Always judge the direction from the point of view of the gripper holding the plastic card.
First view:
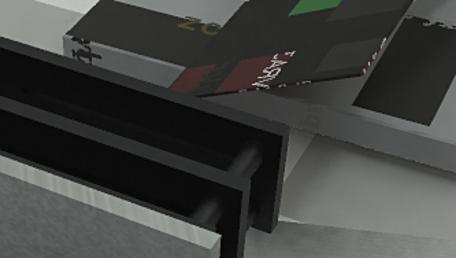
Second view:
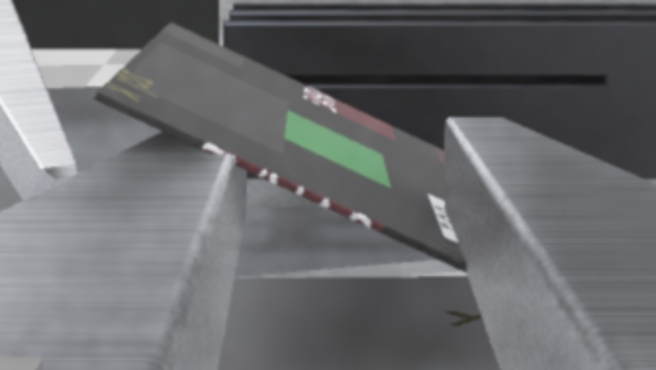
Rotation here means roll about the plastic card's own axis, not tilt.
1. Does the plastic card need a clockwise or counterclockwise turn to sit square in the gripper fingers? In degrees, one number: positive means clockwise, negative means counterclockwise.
-25

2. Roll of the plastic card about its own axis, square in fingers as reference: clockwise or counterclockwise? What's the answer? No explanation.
Clockwise
